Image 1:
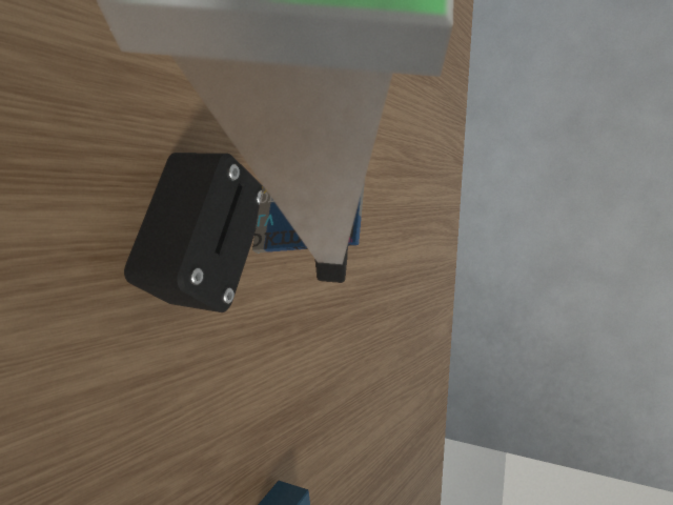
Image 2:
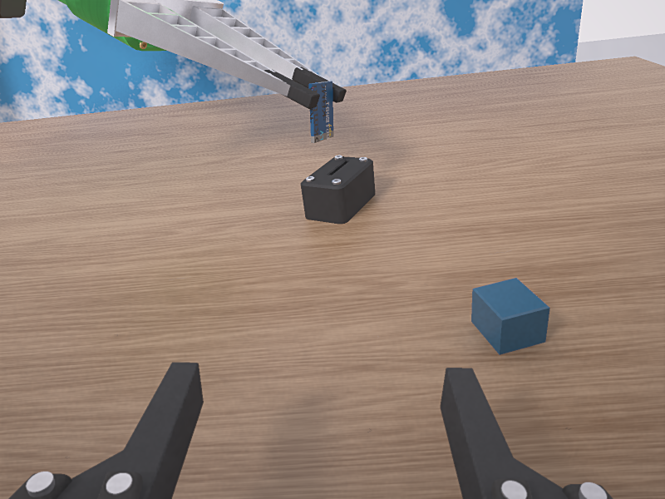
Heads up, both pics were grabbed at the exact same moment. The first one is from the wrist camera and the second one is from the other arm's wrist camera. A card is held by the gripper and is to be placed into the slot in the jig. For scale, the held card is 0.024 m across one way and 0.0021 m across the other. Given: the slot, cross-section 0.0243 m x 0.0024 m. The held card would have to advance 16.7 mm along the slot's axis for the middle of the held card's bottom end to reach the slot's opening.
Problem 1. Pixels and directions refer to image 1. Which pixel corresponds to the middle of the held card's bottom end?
(259, 213)
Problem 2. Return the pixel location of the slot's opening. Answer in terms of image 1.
(230, 218)
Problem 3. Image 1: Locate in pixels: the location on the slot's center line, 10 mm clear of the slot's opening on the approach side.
(256, 220)
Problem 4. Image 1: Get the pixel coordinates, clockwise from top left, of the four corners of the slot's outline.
(240, 182), (244, 186), (220, 254), (216, 251)
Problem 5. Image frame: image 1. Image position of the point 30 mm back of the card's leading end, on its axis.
(354, 203)
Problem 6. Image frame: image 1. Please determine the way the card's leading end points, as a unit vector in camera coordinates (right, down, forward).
[-0.91, 0.07, 0.40]
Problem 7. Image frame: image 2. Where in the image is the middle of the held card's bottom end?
(322, 139)
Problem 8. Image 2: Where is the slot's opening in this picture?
(338, 167)
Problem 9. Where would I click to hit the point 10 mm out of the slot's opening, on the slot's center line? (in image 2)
(337, 150)
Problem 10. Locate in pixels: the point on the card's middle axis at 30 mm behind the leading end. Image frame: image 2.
(321, 86)
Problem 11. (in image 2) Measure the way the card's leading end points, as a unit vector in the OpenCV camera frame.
[0.02, 0.93, 0.37]
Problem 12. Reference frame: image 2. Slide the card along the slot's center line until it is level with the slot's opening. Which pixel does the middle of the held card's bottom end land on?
(325, 166)
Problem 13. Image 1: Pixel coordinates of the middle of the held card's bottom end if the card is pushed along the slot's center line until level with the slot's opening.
(214, 210)
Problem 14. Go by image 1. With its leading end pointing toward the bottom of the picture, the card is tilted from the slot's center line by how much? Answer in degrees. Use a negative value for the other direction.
9
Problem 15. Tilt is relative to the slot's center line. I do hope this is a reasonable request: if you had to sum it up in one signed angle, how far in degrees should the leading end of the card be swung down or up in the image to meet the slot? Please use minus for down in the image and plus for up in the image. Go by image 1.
+9°
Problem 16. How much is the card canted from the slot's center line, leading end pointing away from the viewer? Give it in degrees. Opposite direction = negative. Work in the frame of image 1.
-4
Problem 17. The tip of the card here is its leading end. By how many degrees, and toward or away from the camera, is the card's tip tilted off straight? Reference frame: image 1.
4 degrees, toward the camera.
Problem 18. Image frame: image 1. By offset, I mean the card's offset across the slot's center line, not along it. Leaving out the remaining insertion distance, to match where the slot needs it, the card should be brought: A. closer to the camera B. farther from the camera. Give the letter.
B
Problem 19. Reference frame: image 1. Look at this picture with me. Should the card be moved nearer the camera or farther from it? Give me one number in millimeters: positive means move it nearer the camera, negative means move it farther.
-8.0 mm
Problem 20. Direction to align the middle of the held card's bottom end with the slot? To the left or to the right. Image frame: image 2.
Right
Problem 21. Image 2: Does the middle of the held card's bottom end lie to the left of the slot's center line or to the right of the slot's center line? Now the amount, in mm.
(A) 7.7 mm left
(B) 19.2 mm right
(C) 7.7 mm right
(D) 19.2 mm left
A
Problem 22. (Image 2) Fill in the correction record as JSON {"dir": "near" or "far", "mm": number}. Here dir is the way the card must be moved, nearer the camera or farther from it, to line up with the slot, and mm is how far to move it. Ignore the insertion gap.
{"dir": "near", "mm": 2.9}
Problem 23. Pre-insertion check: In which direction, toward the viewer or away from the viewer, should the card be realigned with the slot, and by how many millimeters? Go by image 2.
Toward the viewer, 2.9 mm
